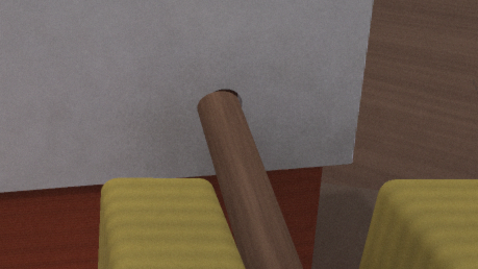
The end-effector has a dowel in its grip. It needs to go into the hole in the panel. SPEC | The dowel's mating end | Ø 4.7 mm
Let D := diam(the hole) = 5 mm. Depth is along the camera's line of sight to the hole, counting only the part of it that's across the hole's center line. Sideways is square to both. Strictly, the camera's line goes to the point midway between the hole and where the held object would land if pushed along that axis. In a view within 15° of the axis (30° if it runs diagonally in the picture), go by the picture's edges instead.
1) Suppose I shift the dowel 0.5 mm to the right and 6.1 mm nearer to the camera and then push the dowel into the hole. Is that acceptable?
No. That move goes the wrong way. Swing the dowel's rear end 7.9 degrees to the right and 11.5 degrees nearer to the camera, pivoting on its tip. Move the dowel 0.5 mm to the right and 6.1 mm further from the camera. Then guide it straight in.
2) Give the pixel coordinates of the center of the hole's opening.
(223, 105)
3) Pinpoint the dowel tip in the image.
(218, 105)
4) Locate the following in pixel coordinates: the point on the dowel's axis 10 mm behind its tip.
(243, 182)
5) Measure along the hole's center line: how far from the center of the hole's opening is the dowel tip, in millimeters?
7.7 mm
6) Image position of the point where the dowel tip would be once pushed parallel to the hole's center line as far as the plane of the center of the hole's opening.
(199, 71)
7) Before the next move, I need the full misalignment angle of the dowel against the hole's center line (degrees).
13.9
